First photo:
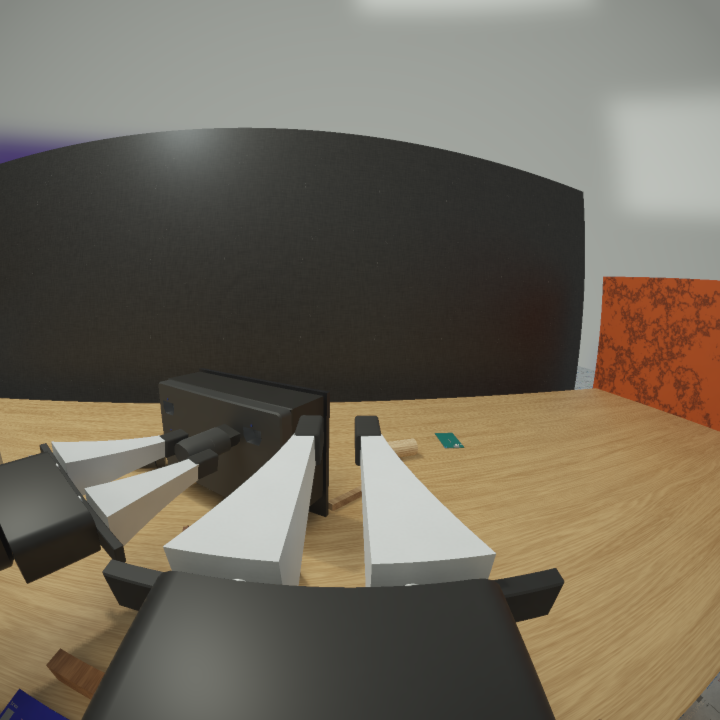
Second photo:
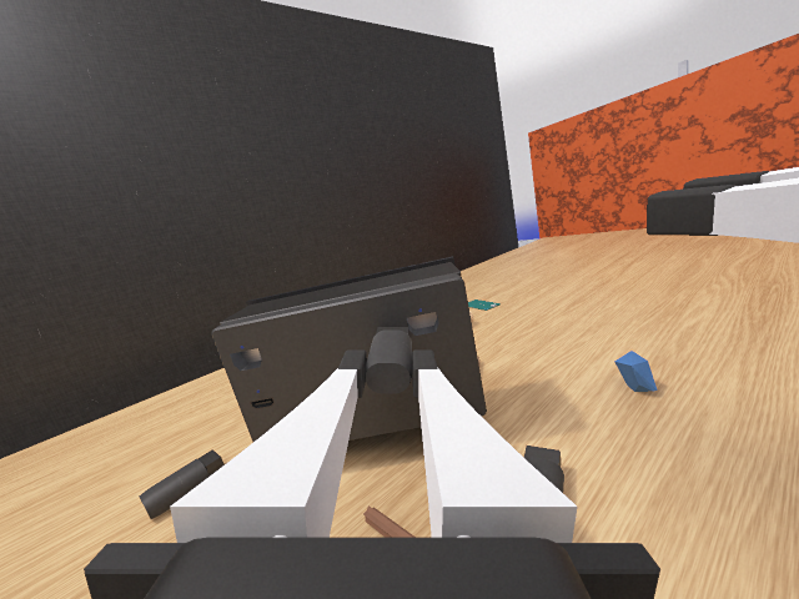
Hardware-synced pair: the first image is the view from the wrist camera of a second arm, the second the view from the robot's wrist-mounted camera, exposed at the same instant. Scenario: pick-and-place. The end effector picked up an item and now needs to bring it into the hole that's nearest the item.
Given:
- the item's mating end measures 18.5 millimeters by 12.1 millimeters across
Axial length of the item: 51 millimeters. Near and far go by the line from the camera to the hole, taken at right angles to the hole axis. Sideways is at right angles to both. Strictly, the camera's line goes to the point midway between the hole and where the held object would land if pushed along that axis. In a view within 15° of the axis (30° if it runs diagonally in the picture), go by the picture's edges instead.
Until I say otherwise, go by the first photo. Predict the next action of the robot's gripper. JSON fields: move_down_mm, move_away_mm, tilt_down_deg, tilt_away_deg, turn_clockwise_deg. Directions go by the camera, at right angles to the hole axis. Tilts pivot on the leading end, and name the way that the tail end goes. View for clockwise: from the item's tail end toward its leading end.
{"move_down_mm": 7.5, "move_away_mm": -18.2, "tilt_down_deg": -1, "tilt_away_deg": -2, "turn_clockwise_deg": -12}
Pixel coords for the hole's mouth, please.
[252, 436]
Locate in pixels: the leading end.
[232, 434]
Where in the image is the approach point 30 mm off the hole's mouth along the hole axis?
[224, 448]
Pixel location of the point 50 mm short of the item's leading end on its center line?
[183, 455]
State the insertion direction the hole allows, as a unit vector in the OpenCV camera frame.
[0.46, -0.14, 0.88]
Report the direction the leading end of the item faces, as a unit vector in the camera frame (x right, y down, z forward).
[0.48, -0.16, 0.86]
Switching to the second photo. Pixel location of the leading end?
[393, 336]
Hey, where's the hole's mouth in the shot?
[423, 324]
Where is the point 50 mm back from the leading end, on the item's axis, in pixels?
[387, 377]
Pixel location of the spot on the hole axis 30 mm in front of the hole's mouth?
[426, 342]
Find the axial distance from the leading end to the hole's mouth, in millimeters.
2.9 mm
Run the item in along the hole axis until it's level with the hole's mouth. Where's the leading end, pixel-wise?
[393, 334]
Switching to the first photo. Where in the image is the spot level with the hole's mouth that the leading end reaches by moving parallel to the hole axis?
[234, 433]
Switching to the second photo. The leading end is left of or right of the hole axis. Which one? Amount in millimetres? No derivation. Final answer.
left, 18.8 mm
